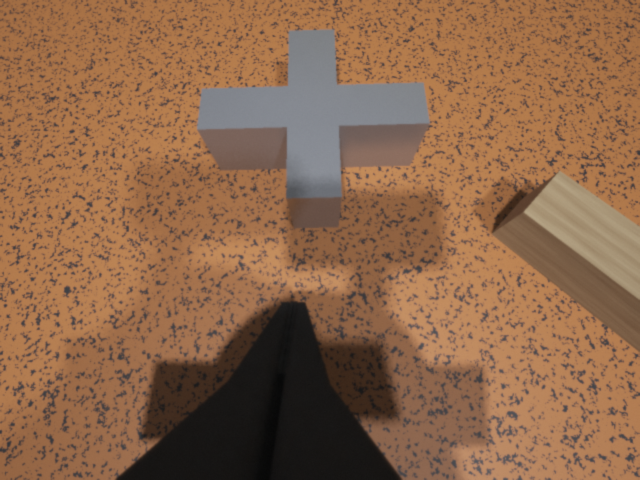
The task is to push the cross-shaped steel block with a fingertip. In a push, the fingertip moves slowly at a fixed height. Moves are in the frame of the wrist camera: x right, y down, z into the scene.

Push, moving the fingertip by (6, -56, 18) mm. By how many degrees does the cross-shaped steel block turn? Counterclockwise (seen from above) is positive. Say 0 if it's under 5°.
0

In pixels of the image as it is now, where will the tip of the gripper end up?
(314, 166)
